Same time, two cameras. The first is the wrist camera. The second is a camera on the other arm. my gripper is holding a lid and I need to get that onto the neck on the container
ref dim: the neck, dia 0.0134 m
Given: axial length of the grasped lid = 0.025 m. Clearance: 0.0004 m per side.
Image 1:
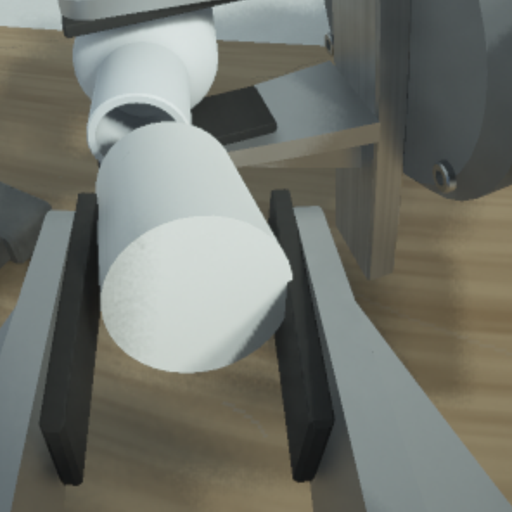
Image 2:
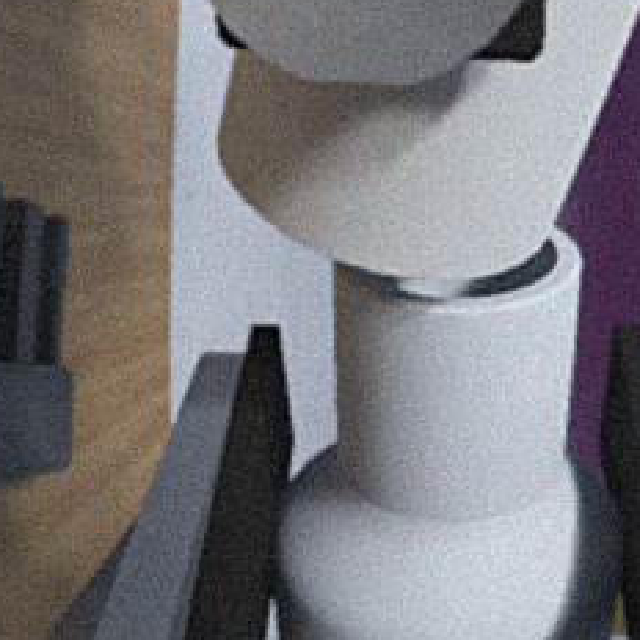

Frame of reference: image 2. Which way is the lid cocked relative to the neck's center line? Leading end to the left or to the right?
Left
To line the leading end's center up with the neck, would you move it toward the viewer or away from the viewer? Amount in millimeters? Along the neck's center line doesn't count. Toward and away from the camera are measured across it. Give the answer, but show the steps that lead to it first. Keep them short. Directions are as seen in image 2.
Image 2: leading end at (385, 173), neck at (456, 249)
Image 1: leading end at (166, 186), neck at (138, 138)
Let g be the gap along the axis, d the offset away from image 2's camera, and s the offset to the right in image 2
s ≈ -3.7 mm
In image 2 it looks 3.7 mm out along the axis: 0.9 g + 0.44 d + 0.02 s = 3.7
In image 1 it looks 3.8 mm across the axis (right is positive): -0.97 d - 0.25 s = 3.8
Solving: g = 5.6 mm, d = -3.0 mm
Final answer: 3.0 mm away
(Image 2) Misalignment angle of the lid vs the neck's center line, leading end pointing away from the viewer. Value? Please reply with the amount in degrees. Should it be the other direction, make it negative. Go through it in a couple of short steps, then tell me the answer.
If it were straight, the lid would be seen about 68° from end-on
It's seen about 59° from end-on
Its rear end leans 68 - 59 = 9° toward the viewer, so its leading end points away from the viewer
Final answer: 9
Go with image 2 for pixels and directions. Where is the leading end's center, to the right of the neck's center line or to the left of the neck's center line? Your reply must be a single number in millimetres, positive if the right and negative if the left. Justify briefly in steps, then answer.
Leading end at (385, 173), neck at (456, 249)
Gap along the axis ≈ 5.6 mm
Pushed straight on, it lands at (385, 273)
Its miss has a component of 70.7 px to the left
Scale that way ≈ 19.01 px/mm
Offset = 70.7 / 19.01 = 3.7 mm
Final answer: -3.7
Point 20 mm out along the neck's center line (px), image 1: (129, 251)
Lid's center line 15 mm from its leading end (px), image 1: (182, 245)
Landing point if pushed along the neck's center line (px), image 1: (166, 158)
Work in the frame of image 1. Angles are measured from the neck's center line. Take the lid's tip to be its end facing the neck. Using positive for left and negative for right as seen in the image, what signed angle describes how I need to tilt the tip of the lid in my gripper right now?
-6°
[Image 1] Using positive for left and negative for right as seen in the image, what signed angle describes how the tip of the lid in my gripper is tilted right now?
6°
